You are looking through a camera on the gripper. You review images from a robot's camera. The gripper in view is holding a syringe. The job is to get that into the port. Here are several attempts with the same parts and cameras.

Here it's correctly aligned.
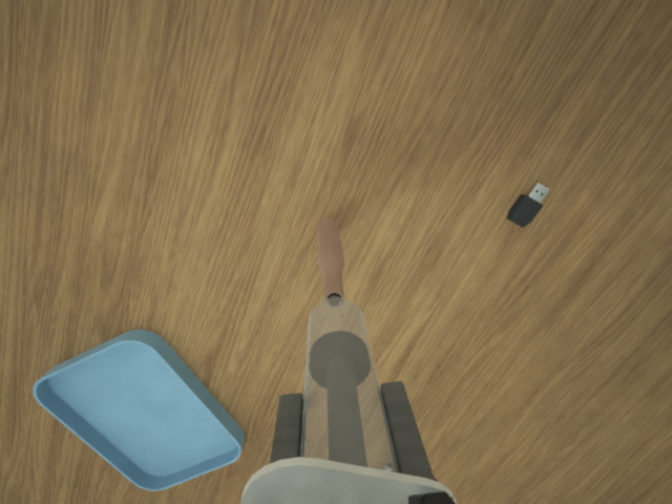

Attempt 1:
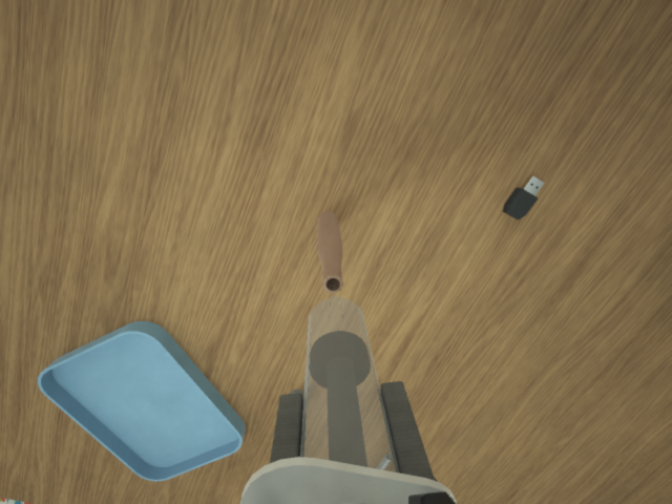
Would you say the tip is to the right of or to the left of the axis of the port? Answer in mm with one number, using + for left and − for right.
0
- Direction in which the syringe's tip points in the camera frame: [-0.05, -0.37, 0.93]

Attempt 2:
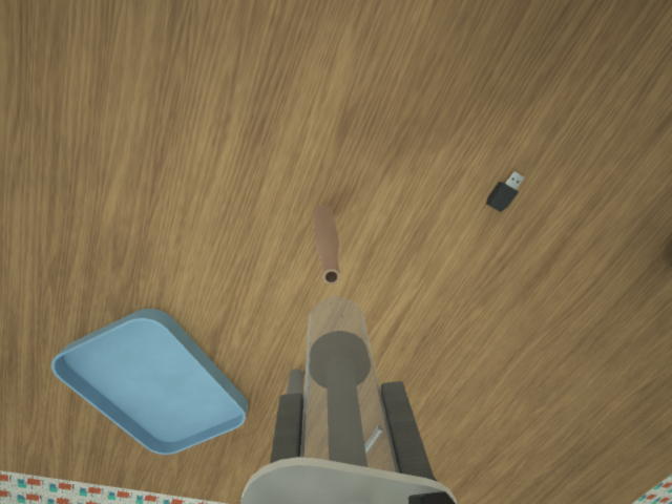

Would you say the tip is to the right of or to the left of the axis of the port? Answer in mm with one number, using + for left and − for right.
0
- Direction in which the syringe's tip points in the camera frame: [-0.05, -0.37, 0.93]
